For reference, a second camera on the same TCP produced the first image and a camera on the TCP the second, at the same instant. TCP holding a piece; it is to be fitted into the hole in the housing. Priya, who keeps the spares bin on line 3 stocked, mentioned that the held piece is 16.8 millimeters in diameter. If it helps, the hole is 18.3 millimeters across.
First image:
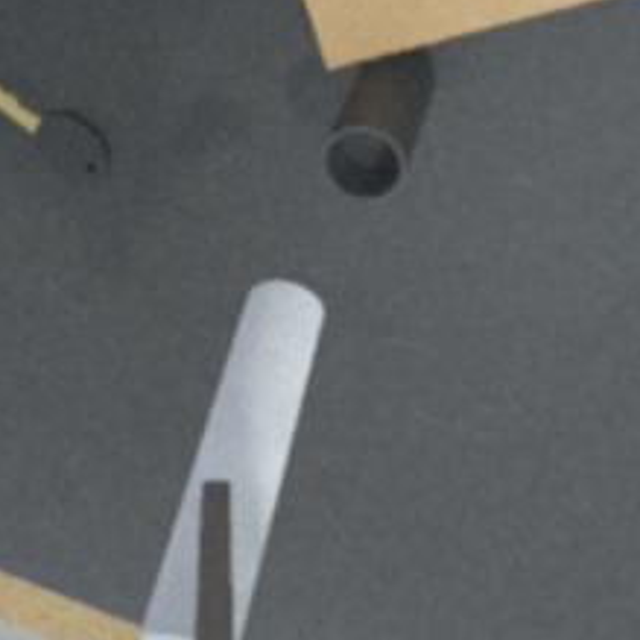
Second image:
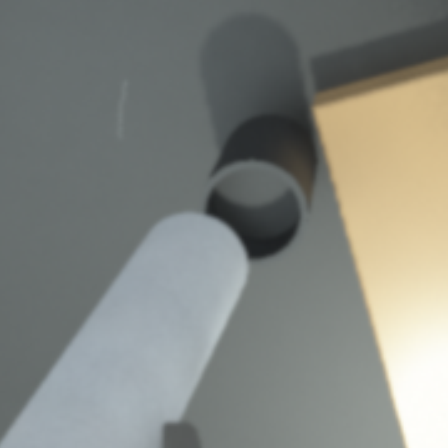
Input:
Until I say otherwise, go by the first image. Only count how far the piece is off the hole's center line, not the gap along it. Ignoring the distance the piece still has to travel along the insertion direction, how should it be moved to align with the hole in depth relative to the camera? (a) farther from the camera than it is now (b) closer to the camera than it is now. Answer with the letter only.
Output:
b
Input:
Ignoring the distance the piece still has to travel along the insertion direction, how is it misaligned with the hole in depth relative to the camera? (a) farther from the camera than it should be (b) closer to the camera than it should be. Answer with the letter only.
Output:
a
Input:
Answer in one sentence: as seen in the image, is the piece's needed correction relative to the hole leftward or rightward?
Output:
Its needed correction is rightward.
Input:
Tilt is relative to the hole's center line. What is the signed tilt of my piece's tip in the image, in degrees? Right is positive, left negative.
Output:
-5°
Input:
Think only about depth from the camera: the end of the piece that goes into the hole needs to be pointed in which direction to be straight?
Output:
Away from the camera
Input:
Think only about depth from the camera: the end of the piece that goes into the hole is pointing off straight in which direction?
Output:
Toward the camera
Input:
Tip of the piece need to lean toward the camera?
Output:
No
